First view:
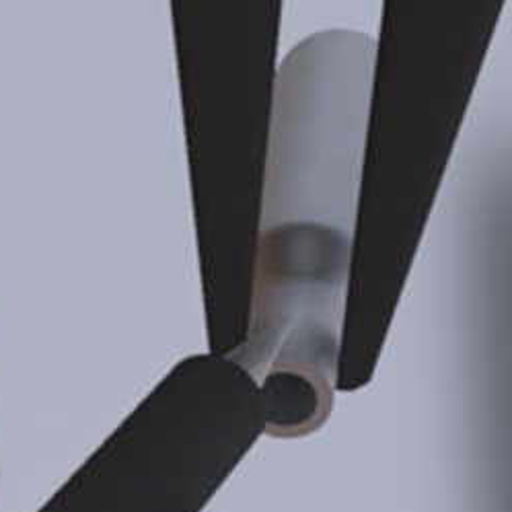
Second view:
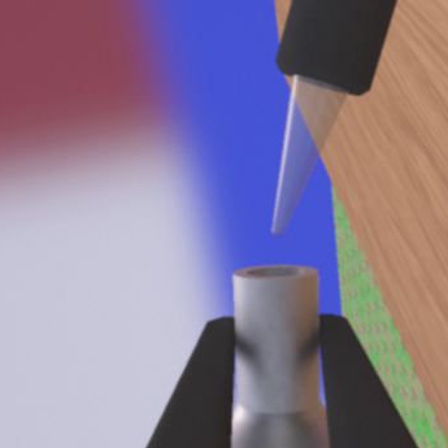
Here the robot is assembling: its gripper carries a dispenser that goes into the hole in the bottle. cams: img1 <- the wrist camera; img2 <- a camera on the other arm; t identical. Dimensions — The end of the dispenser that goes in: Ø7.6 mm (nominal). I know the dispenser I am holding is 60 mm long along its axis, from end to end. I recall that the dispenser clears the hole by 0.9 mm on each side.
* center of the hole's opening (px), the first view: (284, 399)
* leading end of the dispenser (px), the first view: (287, 319)
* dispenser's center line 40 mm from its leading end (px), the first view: (142, 487)
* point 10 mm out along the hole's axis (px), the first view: (277, 440)
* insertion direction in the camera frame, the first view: [0.23, -0.61, 0.75]
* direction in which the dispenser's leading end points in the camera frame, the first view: [0.52, -0.55, 0.66]
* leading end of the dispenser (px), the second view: (277, 234)
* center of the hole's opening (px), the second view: (275, 271)
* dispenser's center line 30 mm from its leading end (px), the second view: (341, 10)
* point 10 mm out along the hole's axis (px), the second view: (274, 209)
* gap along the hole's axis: 8 mm
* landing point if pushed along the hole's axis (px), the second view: (278, 293)
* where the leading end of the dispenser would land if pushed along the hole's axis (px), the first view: (292, 288)
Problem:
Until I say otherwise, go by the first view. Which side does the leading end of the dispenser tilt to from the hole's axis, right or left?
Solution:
right
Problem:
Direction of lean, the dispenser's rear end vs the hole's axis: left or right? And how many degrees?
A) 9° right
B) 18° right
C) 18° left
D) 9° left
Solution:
C
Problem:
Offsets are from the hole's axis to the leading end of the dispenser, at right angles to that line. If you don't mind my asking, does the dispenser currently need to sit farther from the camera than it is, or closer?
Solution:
farther
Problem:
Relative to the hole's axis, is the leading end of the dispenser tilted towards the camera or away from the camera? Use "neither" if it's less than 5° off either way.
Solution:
neither
